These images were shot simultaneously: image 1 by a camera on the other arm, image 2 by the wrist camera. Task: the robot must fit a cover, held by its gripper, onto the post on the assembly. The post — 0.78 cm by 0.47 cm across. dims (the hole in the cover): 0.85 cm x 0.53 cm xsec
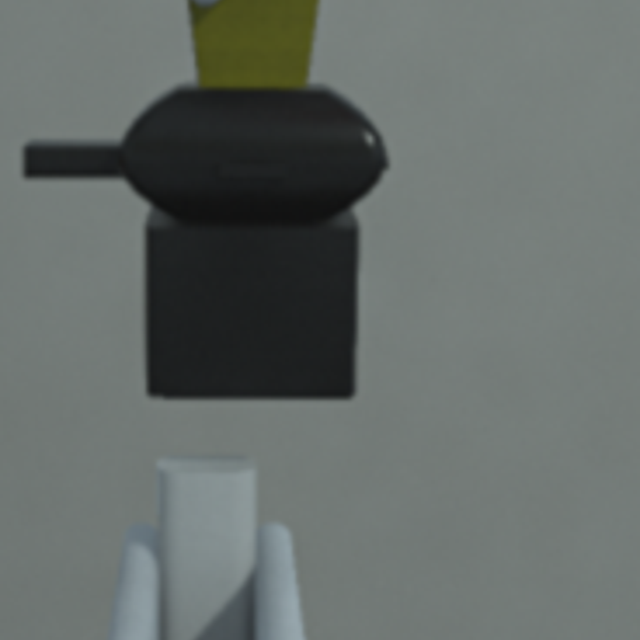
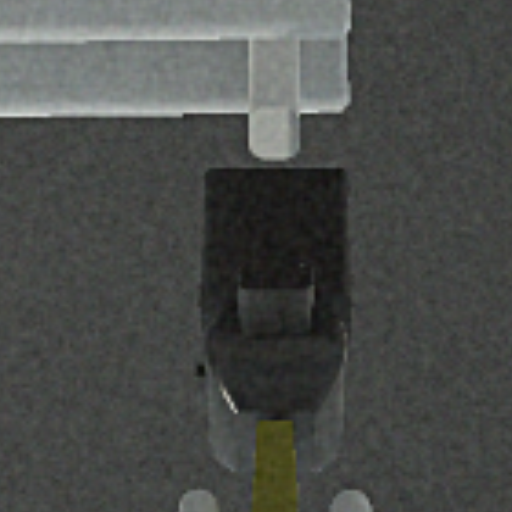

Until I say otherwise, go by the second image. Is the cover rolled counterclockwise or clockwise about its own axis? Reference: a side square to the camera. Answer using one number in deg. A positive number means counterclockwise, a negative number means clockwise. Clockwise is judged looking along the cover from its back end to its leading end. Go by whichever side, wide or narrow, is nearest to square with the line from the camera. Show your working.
Across its leading end, its midline runs from [206, 217] to [347, 217]
Square to the camera, that would run from [206, 216] to [347, 217]
So it's rolled about 0°
=> 0

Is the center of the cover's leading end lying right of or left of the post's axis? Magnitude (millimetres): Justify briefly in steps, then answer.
Leading end at [277, 217], post at [274, 133]
Gap along the axis ≈ 6.8 mm
Pushed straight on, it lands at [277, 156]
Its miss has a component of 3.6 px right
Scale that way ≈ 10.91 px/mm
Offset = 3.6 / 10.91 = 0.3 mm
=> right, 0.3 mm

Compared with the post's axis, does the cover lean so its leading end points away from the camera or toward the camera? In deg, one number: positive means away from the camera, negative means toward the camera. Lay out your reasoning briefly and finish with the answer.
Leading end at [277, 217]
20 mm back along its center line: [275, 413]
If it were straight, that would be at [275, 413]
The difference has a component of 0.3 px away from the camera
At about 5.58 px/mm, that's 0.3 / 5.58 = 0.1 mm
Its back end leans asin(0.1 / 20) = 0° that way
=> 0

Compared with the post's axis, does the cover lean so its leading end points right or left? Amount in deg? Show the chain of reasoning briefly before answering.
Leading end at [277, 217]
20 mm back along its center line: [275, 413]
If it were straight, that would be at [275, 413]
The difference has a component of 0.3 px right
At about 11.86 px/mm, that's 0.3 / 11.86 = 0.0 mm
Its back end leans asin(0.0 / 20) = 0° that way
=> 0 deg

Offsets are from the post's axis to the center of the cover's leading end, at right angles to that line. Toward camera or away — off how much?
3.4 mm away from the camera.

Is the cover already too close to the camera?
No
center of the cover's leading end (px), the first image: [250, 379]
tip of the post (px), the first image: [206, 463]
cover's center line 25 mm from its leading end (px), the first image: [252, 55]
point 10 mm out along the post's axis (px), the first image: [206, 340]
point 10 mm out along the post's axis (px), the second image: [273, 225]
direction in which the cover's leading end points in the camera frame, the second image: [0.00, -0.85, 0.53]
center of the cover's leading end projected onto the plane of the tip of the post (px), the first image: [249, 462]
